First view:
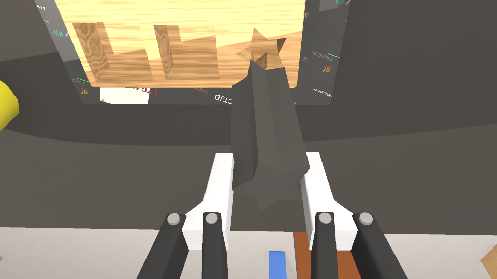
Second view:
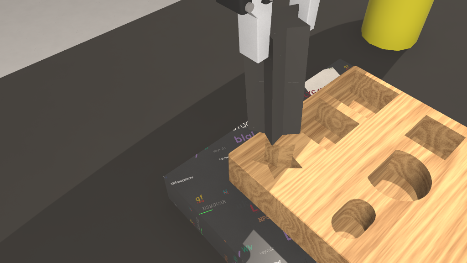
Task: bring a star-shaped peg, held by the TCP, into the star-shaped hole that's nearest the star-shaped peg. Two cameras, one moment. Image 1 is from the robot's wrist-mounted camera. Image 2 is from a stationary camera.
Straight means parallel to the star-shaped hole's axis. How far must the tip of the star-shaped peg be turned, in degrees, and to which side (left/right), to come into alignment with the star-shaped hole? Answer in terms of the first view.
4 degrees, right
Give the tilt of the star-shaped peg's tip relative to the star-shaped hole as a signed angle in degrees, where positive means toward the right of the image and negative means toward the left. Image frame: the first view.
-4°
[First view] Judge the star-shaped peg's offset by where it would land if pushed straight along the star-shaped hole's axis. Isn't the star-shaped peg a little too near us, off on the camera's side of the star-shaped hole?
No
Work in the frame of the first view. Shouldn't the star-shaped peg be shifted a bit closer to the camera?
Yes
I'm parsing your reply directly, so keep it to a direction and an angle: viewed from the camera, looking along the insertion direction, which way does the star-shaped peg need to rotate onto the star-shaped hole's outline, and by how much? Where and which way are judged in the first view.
clockwise 2°
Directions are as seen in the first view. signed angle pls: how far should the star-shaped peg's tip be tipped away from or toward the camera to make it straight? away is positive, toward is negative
+2°
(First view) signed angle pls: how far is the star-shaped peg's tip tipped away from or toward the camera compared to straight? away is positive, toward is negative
-2°
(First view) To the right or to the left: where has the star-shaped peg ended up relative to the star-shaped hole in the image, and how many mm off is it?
To the left, 2 mm
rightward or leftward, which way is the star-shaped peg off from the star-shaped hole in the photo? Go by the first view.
leftward
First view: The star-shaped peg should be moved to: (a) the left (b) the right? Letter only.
b
